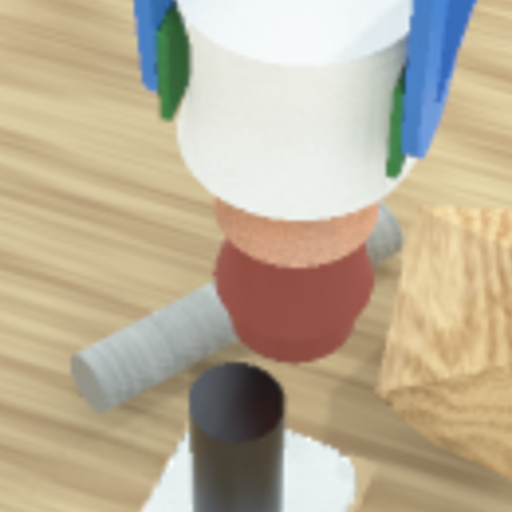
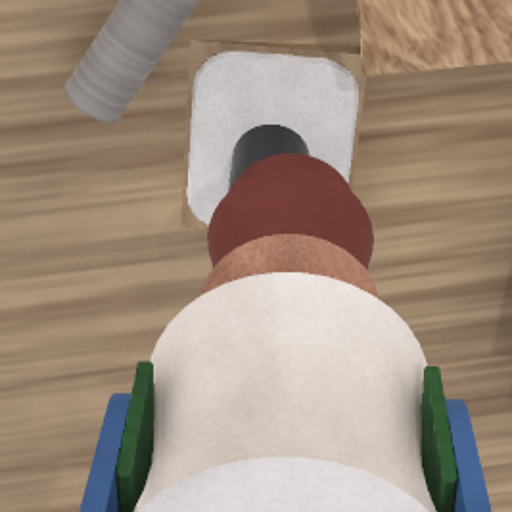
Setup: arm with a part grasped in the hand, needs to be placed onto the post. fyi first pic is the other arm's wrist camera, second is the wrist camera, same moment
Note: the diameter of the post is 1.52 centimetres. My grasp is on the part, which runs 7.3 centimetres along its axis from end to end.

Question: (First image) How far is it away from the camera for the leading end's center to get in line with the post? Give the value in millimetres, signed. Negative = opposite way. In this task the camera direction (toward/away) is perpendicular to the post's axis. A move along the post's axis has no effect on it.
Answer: -12.4
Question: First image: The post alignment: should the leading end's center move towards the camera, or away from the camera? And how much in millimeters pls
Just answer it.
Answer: towards, 12.4 mm
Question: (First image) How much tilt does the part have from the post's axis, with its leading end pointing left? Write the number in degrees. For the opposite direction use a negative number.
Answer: 0.0
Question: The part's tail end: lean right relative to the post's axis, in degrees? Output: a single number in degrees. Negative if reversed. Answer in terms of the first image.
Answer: 0.0
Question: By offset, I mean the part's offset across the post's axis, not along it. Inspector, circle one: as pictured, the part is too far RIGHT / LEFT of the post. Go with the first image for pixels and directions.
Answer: Right
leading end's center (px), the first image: [292, 313]
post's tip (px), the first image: [236, 401]
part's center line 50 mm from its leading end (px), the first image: [299, 93]
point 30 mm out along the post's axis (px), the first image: [236, 283]
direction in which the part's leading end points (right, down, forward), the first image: [0.10, 0.65, 0.75]
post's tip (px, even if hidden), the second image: [265, 263]
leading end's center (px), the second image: [291, 209]
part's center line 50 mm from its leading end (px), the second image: [287, 431]
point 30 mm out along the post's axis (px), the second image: [259, 381]
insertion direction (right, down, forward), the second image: [0.01, -0.42, 0.91]
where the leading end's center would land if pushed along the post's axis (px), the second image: [291, 187]
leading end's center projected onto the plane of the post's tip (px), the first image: [291, 338]
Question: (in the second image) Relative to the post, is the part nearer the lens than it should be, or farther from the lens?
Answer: Nearer
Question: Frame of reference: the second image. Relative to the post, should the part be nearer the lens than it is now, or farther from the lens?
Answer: Farther
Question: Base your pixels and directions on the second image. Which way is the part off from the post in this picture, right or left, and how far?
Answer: Right, 3.7 mm
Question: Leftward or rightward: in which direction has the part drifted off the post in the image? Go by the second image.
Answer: Rightward
